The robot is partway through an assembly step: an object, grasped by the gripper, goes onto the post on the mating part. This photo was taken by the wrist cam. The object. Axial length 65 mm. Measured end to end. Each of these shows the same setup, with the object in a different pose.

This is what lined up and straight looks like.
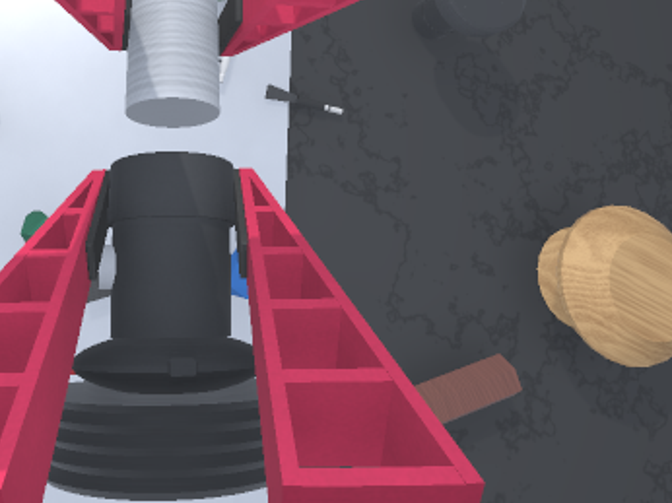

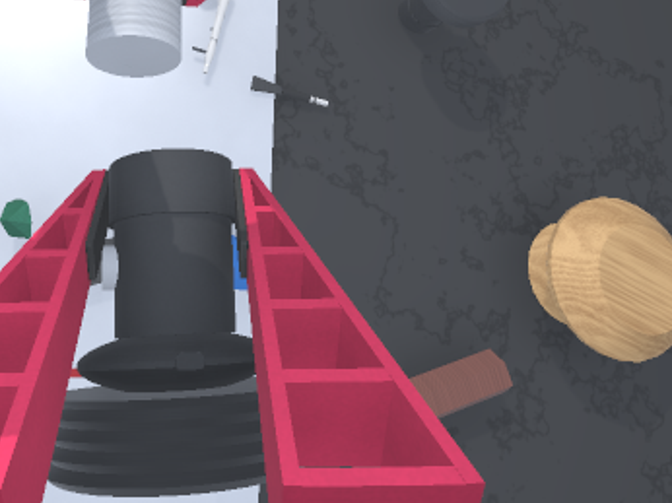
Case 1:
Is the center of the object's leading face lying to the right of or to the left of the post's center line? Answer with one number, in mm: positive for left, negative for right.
-10.4

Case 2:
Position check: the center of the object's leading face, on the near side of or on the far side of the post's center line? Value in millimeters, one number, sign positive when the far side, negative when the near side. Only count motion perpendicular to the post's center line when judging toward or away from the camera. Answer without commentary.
7.0
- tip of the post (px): (133, 57)
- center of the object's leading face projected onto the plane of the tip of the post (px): (172, 70)

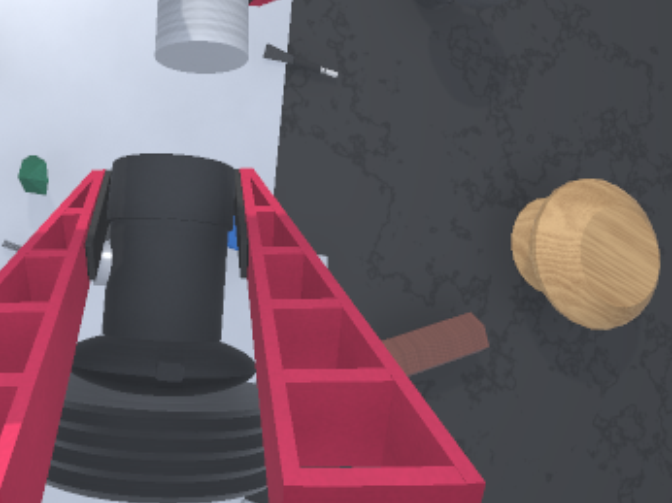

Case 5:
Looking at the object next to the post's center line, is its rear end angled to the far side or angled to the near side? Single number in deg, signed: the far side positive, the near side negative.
-2

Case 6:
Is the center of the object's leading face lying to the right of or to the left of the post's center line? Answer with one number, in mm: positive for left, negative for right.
6.1

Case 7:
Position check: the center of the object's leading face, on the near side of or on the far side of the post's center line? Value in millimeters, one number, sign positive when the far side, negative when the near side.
2.5
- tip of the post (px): (201, 58)
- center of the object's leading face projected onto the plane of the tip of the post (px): (178, 60)
